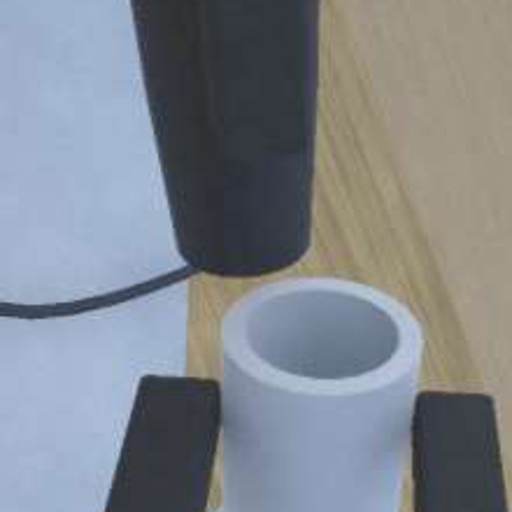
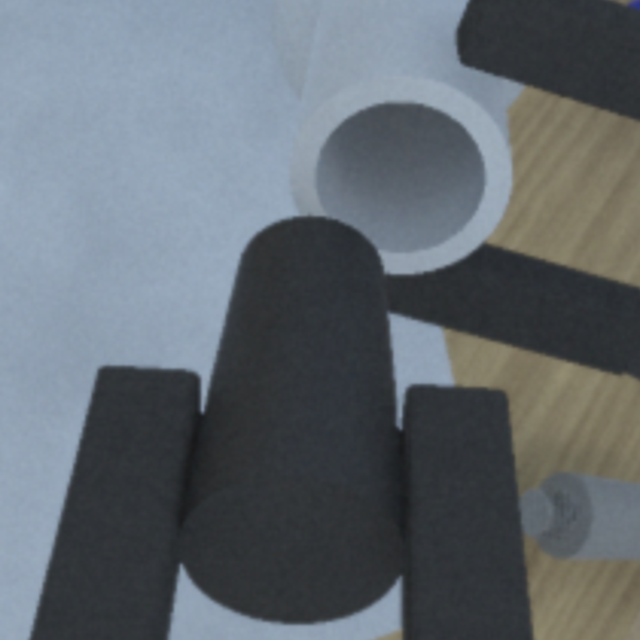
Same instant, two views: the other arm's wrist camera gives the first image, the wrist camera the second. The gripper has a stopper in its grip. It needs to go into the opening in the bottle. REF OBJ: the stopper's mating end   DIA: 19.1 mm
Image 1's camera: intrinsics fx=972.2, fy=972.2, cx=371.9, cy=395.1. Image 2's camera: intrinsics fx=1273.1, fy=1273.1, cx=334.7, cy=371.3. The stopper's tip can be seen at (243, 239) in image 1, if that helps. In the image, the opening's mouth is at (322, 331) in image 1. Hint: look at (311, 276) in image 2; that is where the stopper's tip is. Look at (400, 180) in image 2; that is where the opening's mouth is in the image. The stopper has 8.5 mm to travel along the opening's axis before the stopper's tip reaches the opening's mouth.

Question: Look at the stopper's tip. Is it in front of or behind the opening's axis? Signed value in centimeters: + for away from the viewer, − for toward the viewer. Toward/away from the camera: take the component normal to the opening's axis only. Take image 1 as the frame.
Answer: 0.7
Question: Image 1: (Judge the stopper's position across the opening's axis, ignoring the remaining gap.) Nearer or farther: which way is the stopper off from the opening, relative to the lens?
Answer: Farther
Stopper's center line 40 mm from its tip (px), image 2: (292, 548)
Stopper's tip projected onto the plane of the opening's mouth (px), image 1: (243, 296)
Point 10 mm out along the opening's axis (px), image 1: (327, 263)
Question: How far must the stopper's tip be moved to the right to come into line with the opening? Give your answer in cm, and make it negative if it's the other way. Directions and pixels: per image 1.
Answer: 1.0
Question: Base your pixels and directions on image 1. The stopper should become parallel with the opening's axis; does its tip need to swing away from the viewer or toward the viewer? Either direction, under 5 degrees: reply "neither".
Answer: neither
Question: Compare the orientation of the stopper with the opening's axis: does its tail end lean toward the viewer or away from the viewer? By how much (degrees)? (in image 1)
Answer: Toward, 3 degrees
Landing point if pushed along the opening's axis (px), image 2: (316, 237)
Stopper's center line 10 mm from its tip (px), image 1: (238, 167)
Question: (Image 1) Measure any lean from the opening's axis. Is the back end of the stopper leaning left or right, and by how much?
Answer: Left, 4°
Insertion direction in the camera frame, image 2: [0.06, -0.60, 0.80]
